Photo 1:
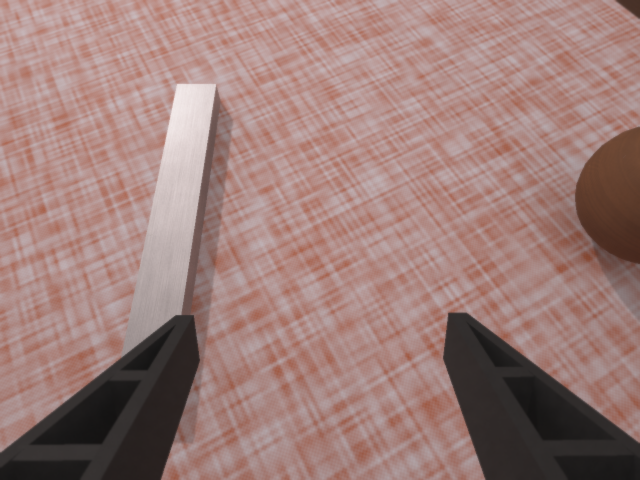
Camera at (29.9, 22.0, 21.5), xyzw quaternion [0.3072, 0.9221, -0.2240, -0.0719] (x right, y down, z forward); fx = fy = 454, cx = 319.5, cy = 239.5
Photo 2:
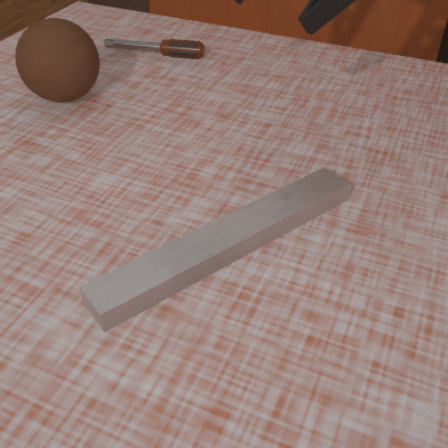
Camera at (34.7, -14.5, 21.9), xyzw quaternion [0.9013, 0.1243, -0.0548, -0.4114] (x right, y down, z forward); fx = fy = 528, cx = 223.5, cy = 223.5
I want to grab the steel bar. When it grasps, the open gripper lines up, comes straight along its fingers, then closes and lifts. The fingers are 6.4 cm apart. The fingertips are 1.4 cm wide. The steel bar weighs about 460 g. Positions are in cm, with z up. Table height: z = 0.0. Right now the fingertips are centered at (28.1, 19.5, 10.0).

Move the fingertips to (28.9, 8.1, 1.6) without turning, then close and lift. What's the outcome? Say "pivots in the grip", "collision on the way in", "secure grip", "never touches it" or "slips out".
secure grip

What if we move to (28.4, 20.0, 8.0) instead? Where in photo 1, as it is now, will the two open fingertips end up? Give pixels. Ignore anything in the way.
(213, 377) and (433, 375)

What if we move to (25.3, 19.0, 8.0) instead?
(279, 292) and (481, 290)

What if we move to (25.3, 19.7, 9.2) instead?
(291, 293) and (513, 291)

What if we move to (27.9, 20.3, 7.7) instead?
(233, 376) and (449, 374)

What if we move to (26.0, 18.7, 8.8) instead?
(253, 286) and (466, 284)

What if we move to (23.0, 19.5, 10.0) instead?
(351, 233) and (573, 231)

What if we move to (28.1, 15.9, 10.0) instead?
(134, 238) and (357, 236)

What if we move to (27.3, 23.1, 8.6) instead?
(303, 443) and (550, 441)
